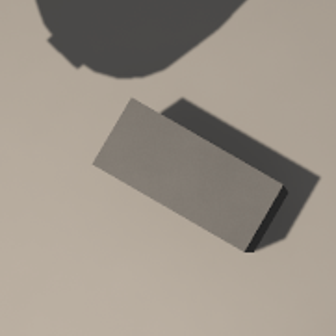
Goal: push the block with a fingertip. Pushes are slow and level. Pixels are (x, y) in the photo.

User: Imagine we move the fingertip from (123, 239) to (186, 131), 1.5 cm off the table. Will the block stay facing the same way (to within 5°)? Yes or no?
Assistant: No
